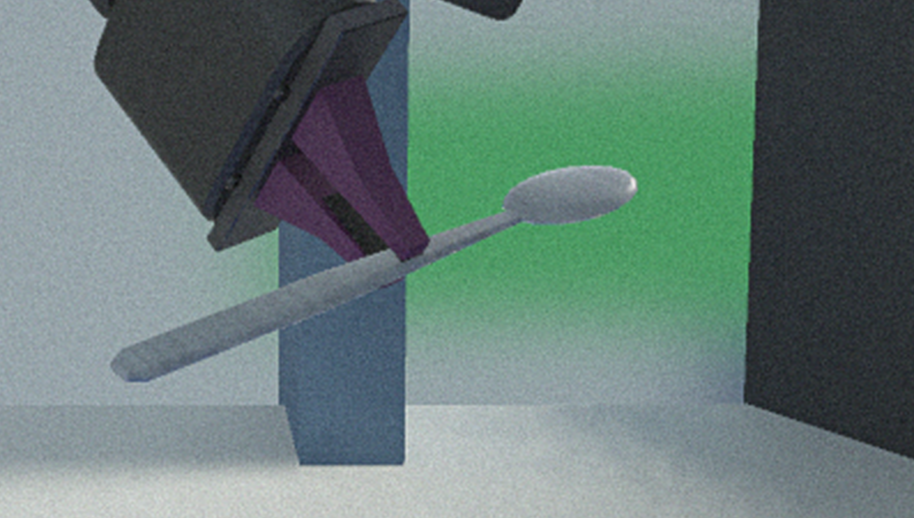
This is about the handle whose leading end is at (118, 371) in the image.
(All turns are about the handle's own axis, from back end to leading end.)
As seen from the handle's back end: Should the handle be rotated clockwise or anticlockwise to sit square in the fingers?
anticlockwise

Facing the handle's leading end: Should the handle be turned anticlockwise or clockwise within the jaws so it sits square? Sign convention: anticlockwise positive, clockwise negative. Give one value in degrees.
-31
